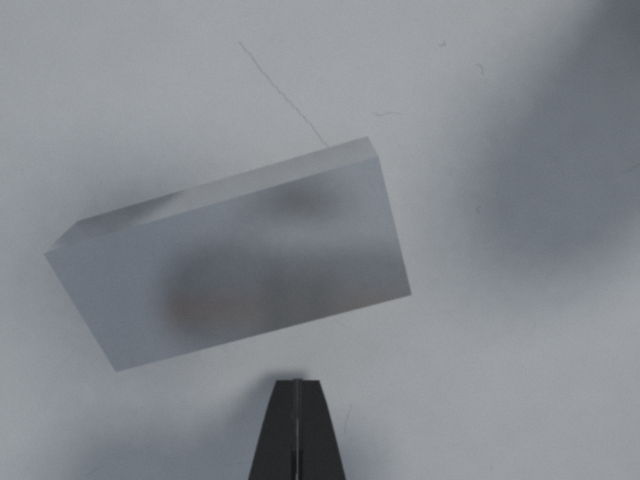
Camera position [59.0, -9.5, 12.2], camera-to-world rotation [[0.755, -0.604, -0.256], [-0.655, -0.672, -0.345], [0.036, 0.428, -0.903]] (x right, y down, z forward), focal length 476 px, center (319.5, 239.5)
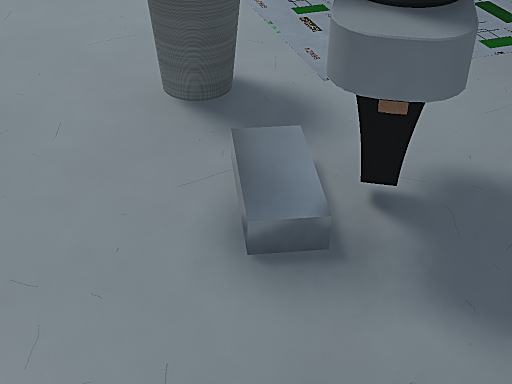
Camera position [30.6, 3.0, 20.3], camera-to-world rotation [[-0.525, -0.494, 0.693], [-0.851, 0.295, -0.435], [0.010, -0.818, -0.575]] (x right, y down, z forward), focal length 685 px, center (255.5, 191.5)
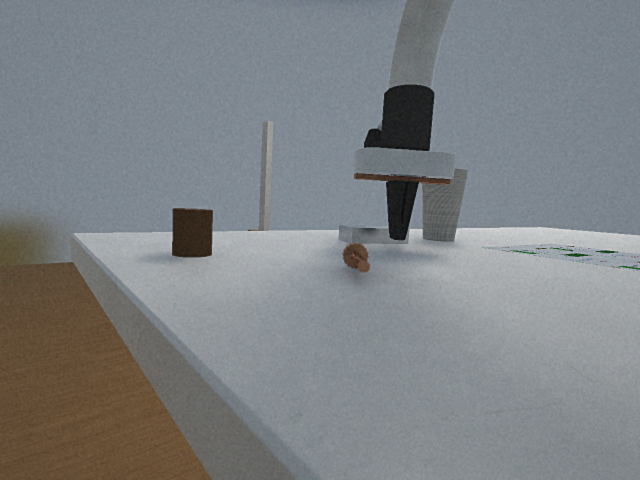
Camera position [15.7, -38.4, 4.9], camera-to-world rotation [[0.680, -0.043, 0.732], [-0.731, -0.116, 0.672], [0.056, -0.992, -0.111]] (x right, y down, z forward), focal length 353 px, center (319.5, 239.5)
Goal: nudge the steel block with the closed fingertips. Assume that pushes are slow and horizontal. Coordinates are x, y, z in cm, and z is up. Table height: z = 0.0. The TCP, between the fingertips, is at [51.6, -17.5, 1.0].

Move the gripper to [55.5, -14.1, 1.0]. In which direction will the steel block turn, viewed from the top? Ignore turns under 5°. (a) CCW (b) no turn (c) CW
a
